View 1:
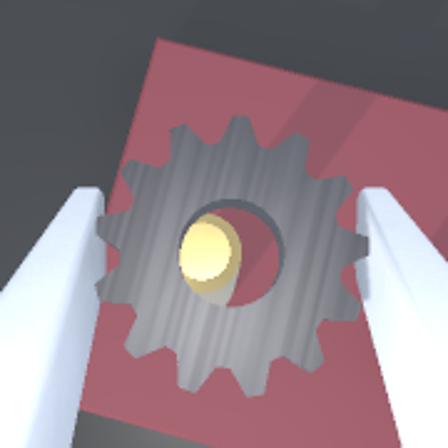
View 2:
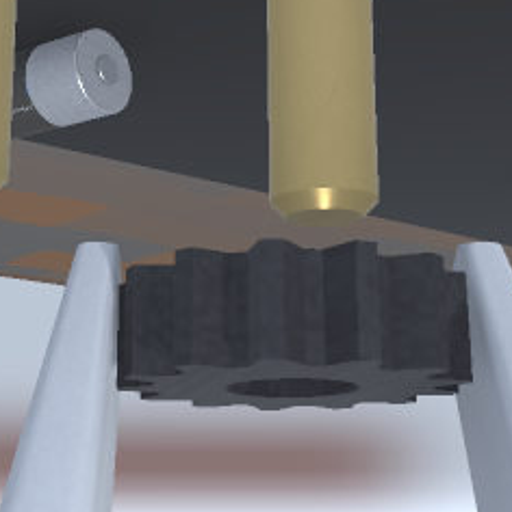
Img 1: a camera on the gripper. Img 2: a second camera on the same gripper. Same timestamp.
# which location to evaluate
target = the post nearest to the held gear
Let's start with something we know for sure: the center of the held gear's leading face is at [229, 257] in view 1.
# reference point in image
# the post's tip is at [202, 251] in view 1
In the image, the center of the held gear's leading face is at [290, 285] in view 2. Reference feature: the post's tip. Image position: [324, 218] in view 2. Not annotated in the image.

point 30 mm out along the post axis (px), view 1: [200, 225]
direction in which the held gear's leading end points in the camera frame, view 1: [0.00, 0.24, 0.97]
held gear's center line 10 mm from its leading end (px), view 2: [291, 367]
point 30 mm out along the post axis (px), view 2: [330, 464]
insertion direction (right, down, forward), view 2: [0.00, -0.97, 0.23]
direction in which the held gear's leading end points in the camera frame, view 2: [0.00, -0.96, 0.27]
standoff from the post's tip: 8.9 mm
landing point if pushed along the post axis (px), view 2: [289, 213]
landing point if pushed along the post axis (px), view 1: [228, 263]
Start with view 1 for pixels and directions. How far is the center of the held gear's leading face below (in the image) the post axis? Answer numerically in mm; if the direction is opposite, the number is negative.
2.1
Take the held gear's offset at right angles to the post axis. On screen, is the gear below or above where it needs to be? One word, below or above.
below
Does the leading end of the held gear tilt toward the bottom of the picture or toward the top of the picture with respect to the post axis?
up
